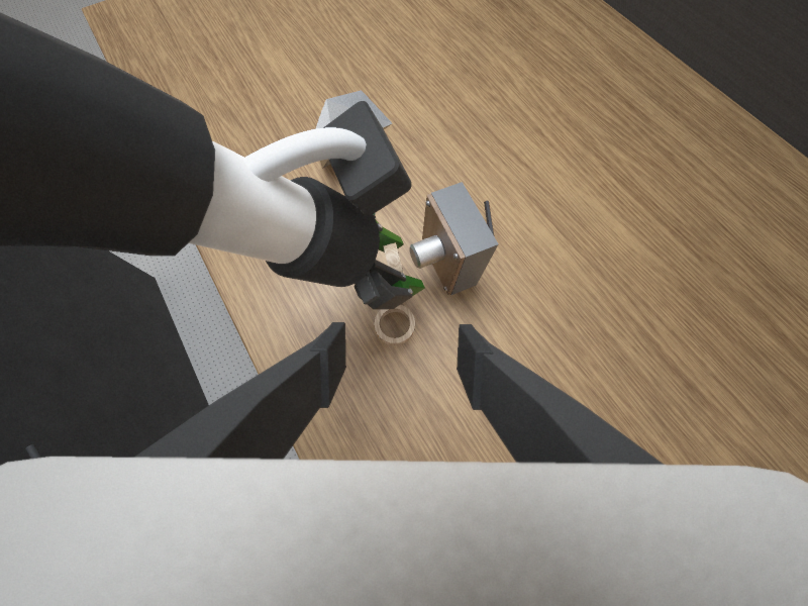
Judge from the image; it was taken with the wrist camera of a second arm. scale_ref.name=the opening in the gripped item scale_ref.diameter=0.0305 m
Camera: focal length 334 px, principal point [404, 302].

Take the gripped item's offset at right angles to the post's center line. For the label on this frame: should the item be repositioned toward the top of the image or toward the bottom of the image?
Top

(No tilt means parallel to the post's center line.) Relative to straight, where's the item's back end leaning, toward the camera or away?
It's leaning away from the camera.

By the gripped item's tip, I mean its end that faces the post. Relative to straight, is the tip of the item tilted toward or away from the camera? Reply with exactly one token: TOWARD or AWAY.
TOWARD

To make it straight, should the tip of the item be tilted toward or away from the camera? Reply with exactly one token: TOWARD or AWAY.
AWAY

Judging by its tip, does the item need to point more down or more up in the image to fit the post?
up

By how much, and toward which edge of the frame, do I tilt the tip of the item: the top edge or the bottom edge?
6° toward the top edge

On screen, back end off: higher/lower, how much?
Higher, 6°
